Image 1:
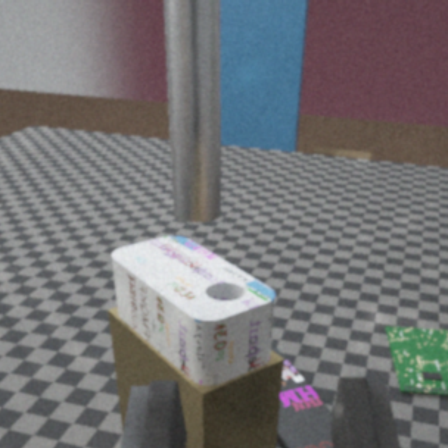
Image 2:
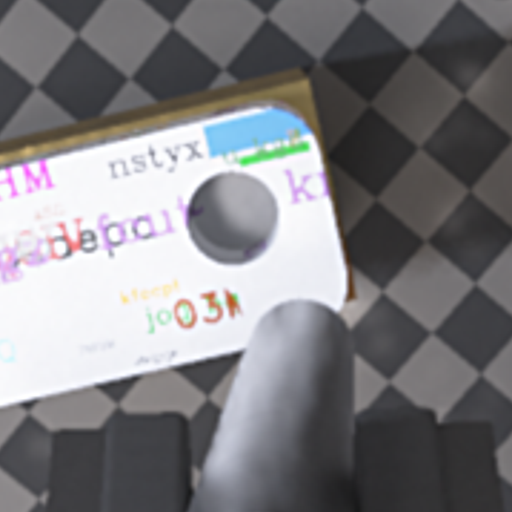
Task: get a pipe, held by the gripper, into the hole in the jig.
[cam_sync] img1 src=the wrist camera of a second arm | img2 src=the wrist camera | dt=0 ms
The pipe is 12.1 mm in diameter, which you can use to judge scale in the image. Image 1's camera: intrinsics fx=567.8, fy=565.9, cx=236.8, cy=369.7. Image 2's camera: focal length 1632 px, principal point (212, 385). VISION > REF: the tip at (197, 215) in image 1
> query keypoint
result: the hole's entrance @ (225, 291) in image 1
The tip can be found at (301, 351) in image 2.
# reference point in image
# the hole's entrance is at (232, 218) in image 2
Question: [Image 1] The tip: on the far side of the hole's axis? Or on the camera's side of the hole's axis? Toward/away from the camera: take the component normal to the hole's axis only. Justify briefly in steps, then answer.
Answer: Tip at (197, 215), hole at (225, 291)
Gap along the axis ≈ 28.4 mm
Pushed straight in, it lands at (198, 310)
Its miss has a component of 19.6 px towards the camera
Scale that way ≈ 1.63 px/mm
Offset = 19.6 / 1.63 = 12.0 mm
So: Camera's side
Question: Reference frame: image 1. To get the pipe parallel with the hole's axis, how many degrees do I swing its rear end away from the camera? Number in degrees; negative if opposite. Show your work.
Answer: If it were straight, the pipe would be seen about 70° from end-on
It's seen about 73° from end-on
Its rear end leans 73 - 70 = 3° away from the camera, so its tip points towards the camera
So: -3
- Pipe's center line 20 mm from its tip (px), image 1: (195, 132)
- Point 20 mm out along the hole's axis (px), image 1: (226, 228)
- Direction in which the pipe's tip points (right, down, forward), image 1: [-0.02, 0.84, 0.54]
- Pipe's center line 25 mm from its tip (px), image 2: (293, 397)
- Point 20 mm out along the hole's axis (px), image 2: (229, 238)
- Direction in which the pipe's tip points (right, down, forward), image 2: [0.08, -0.20, 0.98]
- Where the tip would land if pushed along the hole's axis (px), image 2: (296, 308)
